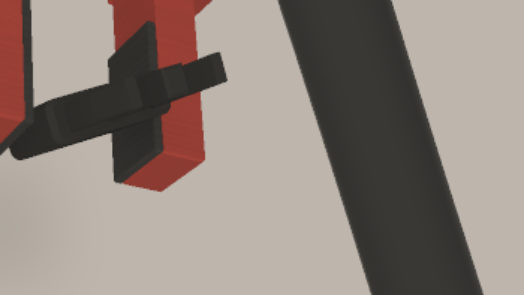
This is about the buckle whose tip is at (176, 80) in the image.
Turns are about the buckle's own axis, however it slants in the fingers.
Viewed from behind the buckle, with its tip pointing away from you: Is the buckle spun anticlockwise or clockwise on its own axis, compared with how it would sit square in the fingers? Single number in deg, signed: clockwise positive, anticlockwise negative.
26
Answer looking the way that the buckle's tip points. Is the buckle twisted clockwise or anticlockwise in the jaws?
clockwise
